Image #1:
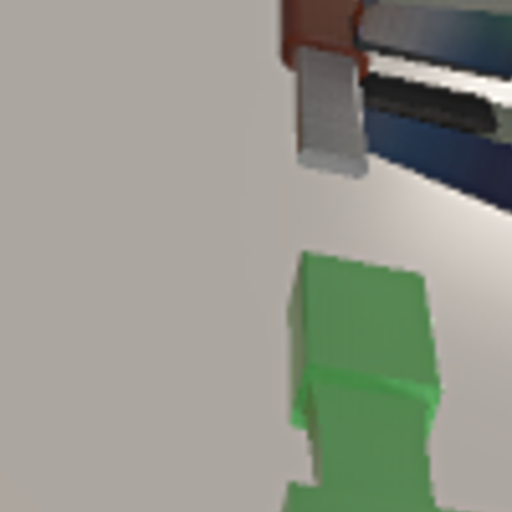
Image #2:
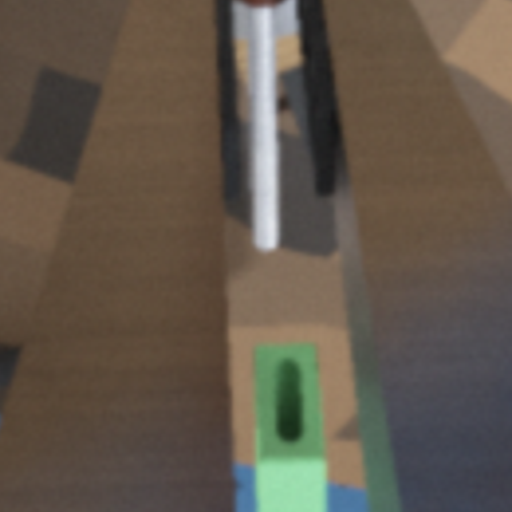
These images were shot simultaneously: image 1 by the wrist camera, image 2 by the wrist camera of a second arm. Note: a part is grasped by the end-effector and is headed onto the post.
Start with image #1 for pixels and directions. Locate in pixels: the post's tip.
(332, 163)
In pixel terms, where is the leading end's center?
(355, 290)
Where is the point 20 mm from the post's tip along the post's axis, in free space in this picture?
(338, 244)
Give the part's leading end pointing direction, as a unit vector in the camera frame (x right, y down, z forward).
[-0.05, -0.40, 0.91]
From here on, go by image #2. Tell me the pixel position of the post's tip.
(263, 212)
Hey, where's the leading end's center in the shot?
(288, 399)
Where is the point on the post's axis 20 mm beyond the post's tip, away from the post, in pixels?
(265, 347)
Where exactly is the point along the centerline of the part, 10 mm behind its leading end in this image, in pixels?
(288, 461)
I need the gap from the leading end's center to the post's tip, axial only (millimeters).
25.1 mm
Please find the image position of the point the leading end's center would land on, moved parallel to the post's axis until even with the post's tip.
(287, 230)
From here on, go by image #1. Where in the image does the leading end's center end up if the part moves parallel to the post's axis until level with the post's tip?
(346, 184)
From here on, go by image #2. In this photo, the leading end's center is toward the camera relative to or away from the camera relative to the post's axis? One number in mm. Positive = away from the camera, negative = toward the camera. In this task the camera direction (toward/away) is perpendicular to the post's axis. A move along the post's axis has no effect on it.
-2.0
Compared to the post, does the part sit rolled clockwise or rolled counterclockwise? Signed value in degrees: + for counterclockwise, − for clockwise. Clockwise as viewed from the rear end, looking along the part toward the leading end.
1
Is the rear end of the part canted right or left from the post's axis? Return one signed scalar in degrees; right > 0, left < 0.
0
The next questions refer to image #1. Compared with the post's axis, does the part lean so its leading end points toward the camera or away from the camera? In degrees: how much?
0°
